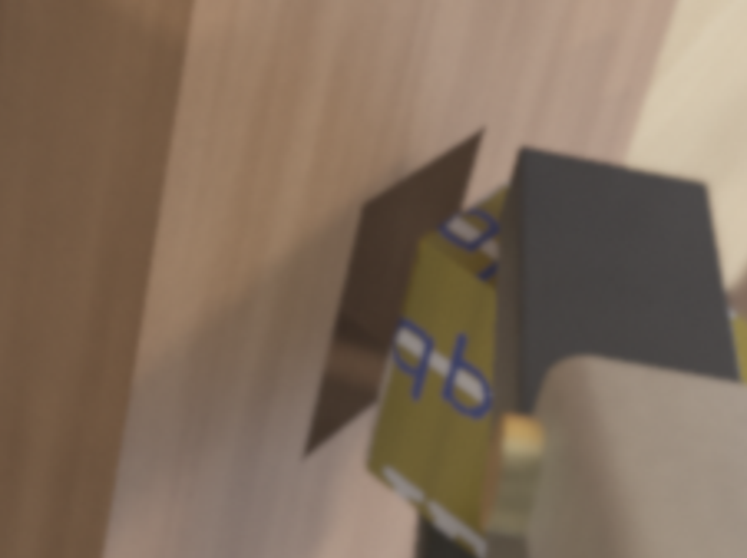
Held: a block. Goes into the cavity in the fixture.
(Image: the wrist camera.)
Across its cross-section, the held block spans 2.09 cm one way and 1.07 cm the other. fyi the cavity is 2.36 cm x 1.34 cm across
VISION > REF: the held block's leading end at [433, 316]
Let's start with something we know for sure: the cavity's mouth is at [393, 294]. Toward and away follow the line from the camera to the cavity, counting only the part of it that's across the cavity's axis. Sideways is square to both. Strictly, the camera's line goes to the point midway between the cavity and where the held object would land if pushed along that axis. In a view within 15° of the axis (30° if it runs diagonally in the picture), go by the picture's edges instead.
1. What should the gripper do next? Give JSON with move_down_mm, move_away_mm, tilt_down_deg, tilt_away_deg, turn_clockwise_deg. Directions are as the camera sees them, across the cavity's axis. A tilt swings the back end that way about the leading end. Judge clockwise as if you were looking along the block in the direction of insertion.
{"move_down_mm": 0.3, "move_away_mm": 0.3, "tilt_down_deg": 0, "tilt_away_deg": 0, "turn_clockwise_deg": 0}
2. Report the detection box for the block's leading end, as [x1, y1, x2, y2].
[365, 183, 501, 448]
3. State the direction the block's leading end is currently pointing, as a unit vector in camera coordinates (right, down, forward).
[-0.79, -0.45, 0.41]
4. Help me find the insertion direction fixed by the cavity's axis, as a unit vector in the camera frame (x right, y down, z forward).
[-0.79, -0.45, 0.41]
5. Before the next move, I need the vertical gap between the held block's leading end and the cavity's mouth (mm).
3.5
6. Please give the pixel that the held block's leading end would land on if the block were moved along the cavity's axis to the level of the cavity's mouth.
[394, 289]
